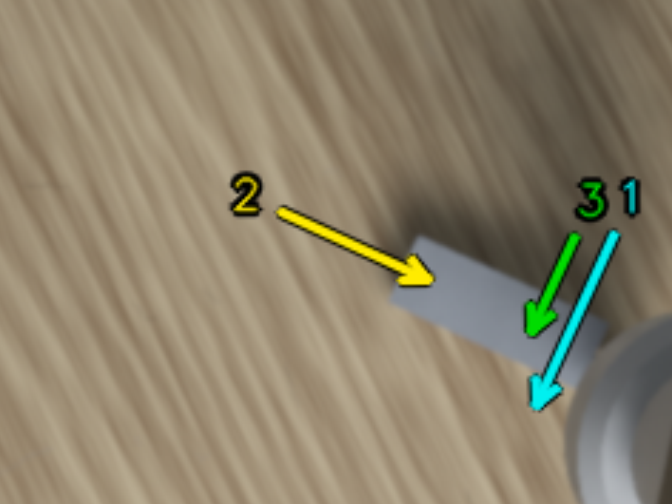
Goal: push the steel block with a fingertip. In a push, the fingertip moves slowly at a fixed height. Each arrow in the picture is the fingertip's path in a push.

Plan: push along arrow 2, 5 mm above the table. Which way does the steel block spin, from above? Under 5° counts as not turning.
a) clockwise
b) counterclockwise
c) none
c
